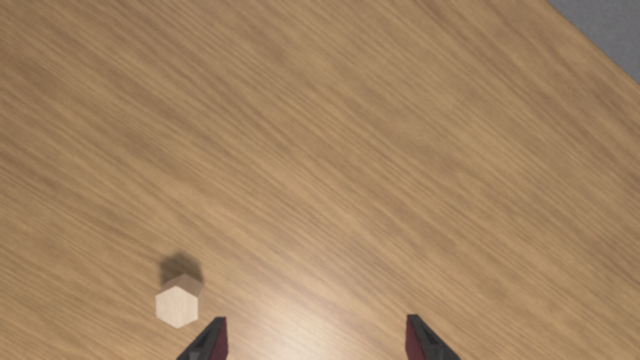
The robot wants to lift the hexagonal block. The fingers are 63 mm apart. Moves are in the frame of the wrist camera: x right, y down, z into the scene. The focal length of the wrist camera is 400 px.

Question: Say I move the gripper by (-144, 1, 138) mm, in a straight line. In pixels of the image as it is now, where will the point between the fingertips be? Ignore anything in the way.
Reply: (113, 258)

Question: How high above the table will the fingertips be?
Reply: 31 mm

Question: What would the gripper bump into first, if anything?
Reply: Nothing

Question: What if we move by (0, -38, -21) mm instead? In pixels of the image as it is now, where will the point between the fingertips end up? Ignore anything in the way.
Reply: (316, 233)

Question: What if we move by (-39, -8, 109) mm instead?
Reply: (255, 253)

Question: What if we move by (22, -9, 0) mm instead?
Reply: (379, 307)
